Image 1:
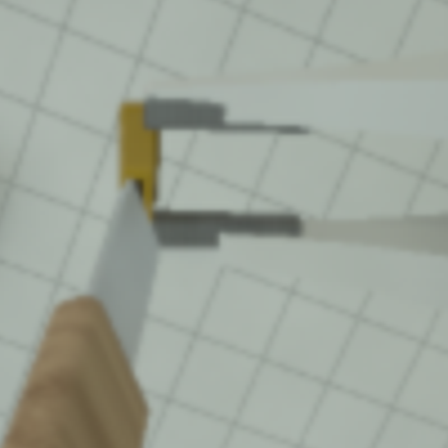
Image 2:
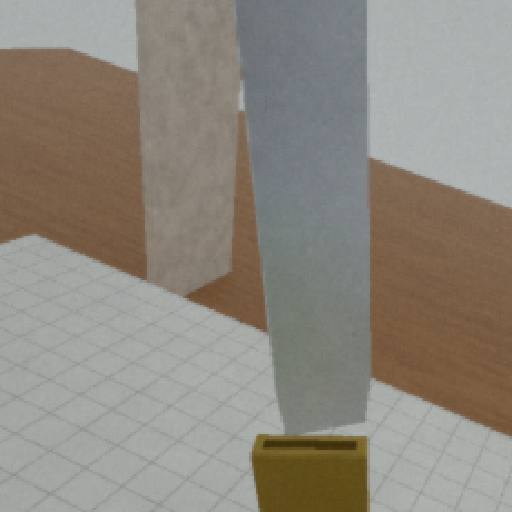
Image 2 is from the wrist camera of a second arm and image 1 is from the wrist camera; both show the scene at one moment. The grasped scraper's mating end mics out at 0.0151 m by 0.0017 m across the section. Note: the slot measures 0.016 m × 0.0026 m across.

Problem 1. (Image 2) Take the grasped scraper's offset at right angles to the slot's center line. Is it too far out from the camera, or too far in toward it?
Too far in toward the camera, 1.8 mm.
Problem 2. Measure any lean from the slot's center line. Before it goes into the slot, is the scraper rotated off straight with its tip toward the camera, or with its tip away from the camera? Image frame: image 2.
It's rotated with its tip toward the camera.
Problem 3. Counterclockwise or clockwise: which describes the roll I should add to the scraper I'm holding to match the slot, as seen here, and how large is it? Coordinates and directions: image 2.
Clockwise, 23°.
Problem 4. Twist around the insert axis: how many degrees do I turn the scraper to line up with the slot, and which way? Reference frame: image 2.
23°, clockwise
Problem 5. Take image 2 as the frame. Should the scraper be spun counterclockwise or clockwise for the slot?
Clockwise
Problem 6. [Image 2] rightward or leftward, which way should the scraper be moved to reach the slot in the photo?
leftward
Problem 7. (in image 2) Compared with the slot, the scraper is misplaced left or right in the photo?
Right
